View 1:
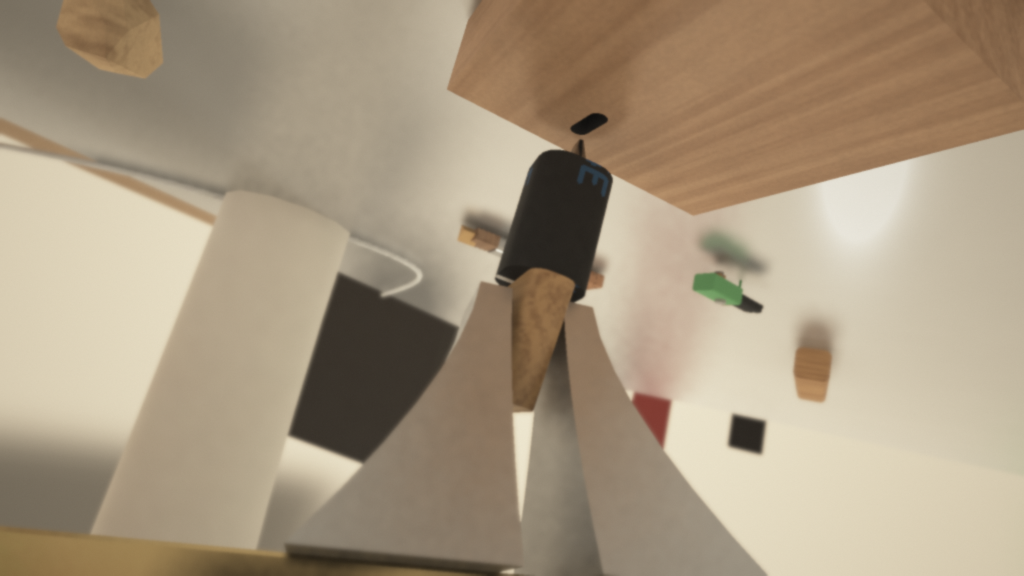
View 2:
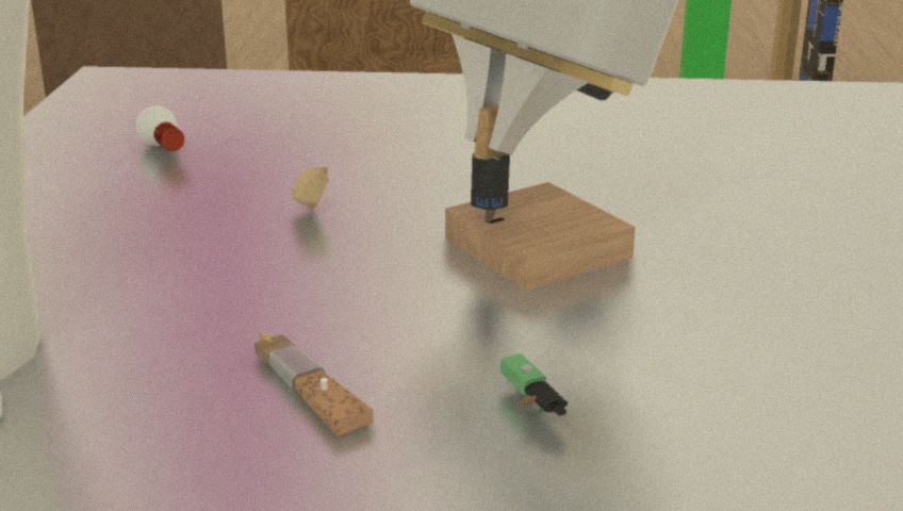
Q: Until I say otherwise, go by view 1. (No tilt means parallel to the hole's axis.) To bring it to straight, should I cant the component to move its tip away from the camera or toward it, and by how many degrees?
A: Tip toward the camera, 7°

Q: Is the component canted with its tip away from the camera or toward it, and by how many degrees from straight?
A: Tip away from the camera, 7°

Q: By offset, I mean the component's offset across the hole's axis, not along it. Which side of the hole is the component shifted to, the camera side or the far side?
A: The far side, 5.5 mm.

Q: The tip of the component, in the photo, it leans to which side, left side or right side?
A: right

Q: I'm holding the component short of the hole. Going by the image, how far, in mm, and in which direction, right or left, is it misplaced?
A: 1.0 mm, left

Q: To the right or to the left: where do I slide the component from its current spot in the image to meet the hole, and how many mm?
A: To the right, 1.0 mm

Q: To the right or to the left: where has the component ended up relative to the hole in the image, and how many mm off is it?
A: To the left, 1.0 mm

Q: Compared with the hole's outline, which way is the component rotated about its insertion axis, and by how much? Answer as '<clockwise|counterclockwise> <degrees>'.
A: counterclockwise 11
